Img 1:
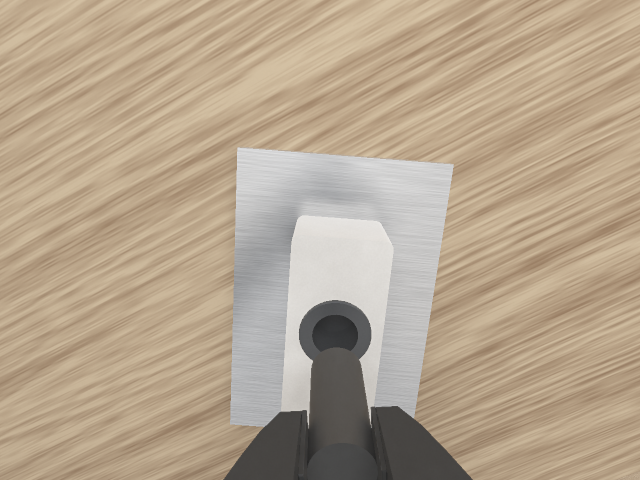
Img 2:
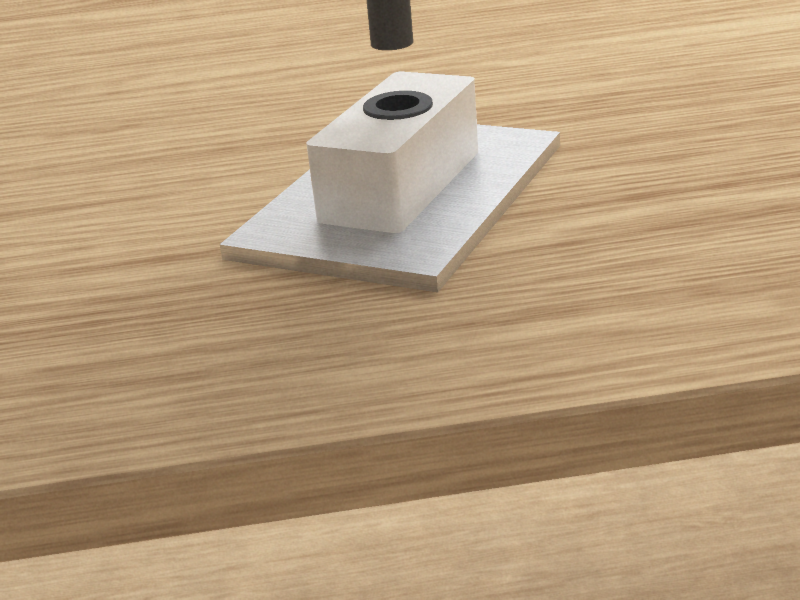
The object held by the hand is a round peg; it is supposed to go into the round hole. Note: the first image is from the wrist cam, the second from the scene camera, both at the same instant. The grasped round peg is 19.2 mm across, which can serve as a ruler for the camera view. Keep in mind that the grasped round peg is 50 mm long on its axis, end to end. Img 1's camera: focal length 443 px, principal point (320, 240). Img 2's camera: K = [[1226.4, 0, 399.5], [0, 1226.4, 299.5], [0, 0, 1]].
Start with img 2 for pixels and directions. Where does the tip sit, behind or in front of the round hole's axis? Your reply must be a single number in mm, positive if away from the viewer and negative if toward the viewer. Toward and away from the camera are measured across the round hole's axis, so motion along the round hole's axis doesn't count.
0

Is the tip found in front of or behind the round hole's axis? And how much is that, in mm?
0 mm
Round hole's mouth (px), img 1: (335, 335)
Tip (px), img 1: (336, 370)
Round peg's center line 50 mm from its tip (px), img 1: (342, 472)
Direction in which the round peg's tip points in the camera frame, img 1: [0.00, -0.27, 0.96]
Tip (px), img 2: (392, 43)
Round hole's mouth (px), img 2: (397, 102)
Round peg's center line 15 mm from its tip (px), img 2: (389, 10)
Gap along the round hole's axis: 28 mm
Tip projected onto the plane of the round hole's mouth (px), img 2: (397, 102)
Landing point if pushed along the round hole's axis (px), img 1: (334, 335)

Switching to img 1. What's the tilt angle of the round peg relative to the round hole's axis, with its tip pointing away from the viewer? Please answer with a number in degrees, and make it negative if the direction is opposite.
0.0
